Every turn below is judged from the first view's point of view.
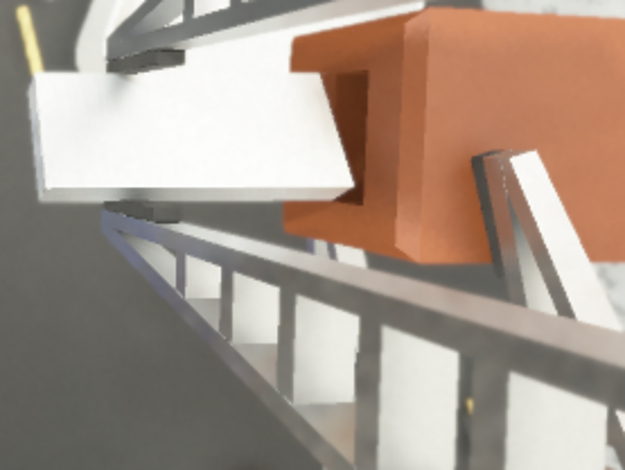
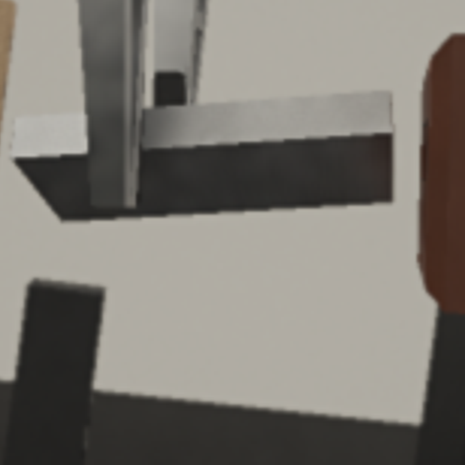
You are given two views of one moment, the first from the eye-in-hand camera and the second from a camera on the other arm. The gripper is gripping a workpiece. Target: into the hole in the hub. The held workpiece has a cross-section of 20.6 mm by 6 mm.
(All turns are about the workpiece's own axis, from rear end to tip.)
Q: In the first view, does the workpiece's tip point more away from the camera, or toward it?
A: Away
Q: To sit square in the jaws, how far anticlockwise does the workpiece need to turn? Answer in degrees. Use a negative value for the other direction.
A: -27
